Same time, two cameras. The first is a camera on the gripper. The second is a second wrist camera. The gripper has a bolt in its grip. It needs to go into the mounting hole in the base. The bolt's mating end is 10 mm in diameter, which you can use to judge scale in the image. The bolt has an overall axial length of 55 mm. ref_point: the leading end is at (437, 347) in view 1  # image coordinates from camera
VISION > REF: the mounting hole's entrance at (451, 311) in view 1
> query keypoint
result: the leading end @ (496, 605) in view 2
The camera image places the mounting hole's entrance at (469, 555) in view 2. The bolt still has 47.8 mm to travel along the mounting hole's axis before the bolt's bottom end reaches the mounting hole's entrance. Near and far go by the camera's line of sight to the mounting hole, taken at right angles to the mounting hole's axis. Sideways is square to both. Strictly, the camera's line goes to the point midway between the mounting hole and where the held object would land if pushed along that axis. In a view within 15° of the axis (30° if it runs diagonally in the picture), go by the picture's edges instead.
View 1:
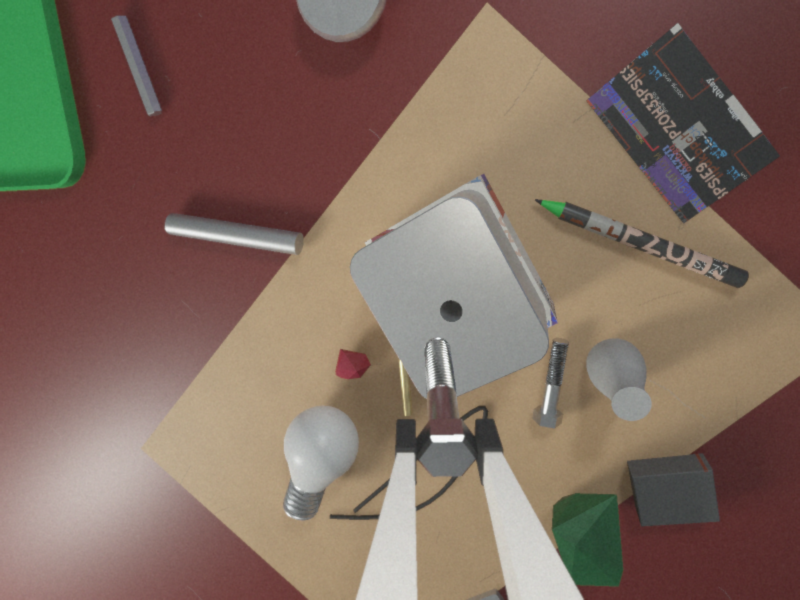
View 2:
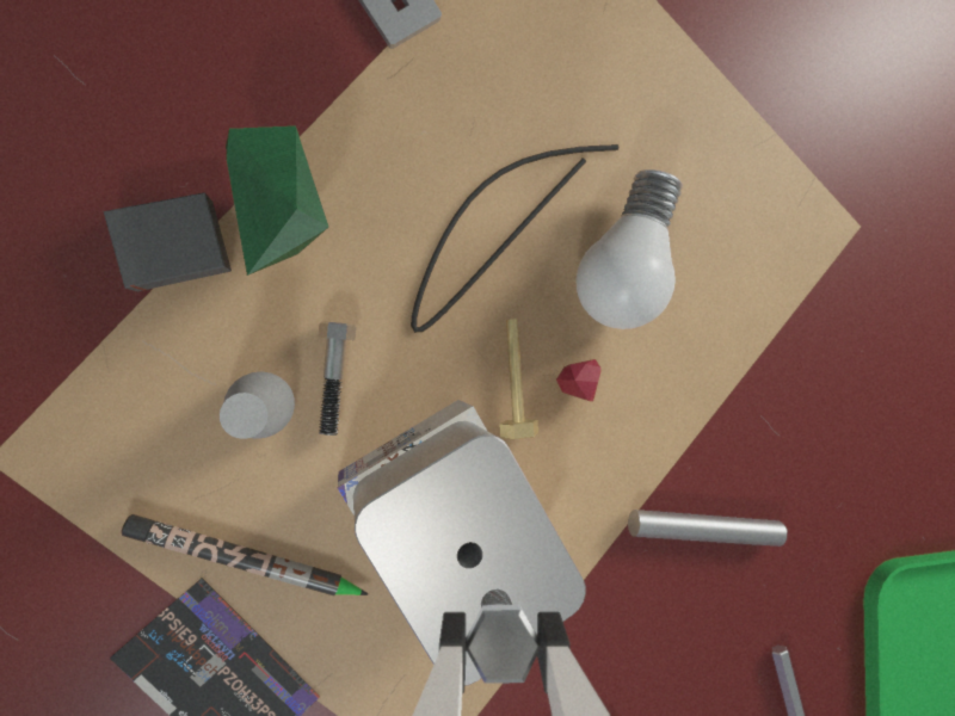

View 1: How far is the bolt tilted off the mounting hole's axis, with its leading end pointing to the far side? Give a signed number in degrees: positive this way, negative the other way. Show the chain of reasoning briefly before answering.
Leading end at (437, 347)
50 mm back along its center line: (446, 445)
If it were straight, that would be at (409, 409)
The difference has a component of 20.8 px to the far side
At about 3.07 px/mm, that's 20.8 / 3.07 = 6.8 mm
Its rear end leans asin(6.8 / 50) = 8° that way, so its leading end points to the near side
So: -8
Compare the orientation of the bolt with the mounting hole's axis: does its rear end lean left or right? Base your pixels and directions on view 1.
Right
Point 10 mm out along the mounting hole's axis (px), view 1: (448, 317)
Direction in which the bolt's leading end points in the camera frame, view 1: [0.01, -0.48, 0.87]
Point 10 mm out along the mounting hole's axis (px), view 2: (475, 564)
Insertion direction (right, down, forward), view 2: [-0.21, -0.02, 0.98]
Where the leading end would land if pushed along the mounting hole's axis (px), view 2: (466, 555)
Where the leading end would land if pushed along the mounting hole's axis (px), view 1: (453, 311)
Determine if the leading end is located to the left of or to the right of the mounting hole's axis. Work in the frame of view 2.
Left
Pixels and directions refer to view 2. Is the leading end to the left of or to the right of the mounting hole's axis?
Left
